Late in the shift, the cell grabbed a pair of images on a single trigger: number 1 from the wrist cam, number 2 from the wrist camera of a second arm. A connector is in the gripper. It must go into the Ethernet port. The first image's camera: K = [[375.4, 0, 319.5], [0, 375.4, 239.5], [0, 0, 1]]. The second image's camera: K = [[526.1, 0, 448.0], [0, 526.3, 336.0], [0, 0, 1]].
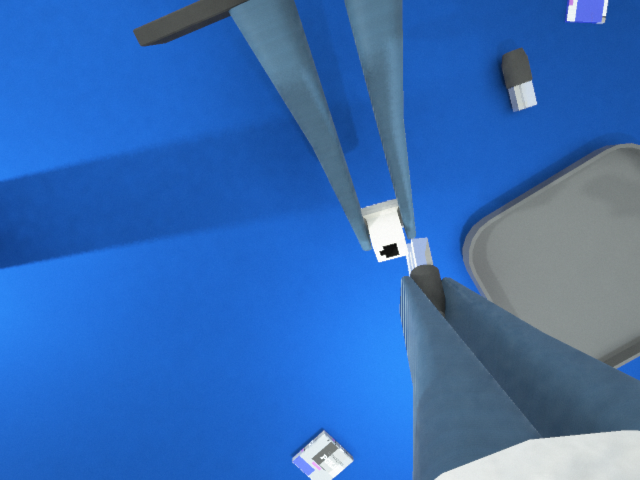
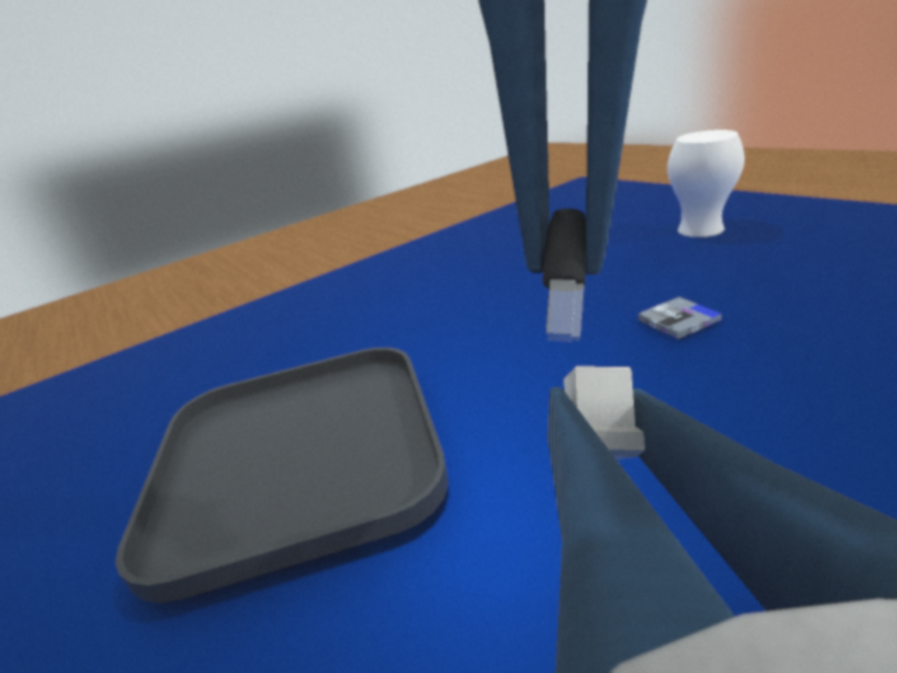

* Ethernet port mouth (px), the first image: [391, 250]
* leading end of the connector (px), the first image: [418, 246]
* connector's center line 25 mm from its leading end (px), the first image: [427, 295]
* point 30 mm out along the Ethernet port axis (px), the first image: [406, 308]
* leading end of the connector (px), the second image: [559, 337]
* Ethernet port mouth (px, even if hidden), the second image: [595, 372]
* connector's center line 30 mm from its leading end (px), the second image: [567, 233]
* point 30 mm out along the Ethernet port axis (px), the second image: [590, 276]
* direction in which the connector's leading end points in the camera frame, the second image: [-0.11, 0.98, -0.15]
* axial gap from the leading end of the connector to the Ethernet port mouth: 7.4 mm
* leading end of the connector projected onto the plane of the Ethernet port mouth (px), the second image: [560, 364]
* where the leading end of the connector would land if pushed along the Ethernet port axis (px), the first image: [414, 232]

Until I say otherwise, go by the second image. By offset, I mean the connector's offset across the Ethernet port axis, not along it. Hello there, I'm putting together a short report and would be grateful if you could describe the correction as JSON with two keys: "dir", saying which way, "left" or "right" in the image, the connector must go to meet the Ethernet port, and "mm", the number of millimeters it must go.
{"dir": "right", "mm": 9.5}

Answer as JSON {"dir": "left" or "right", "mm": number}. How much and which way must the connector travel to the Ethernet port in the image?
{"dir": "right", "mm": 9.5}

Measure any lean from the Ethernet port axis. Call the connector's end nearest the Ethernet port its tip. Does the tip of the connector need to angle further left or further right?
Further right

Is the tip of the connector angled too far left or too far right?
Too far left

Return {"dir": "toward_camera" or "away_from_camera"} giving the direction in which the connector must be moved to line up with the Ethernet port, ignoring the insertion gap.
{"dir": "away_from_camera"}

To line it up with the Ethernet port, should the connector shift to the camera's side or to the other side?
the other side

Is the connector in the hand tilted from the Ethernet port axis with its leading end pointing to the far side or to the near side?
far side

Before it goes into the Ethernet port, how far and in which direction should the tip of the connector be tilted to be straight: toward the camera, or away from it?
6° toward the camera

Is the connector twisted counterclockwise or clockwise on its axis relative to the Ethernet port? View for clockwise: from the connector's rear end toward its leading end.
clockwise

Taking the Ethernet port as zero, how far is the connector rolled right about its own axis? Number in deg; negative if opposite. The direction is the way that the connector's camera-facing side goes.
-11

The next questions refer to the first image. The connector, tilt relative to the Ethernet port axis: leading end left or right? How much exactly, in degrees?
right, 5°

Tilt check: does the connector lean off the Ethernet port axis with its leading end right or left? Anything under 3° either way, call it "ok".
right

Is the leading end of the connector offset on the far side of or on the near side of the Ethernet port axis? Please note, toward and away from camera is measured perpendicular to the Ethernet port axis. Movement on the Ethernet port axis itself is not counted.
near side
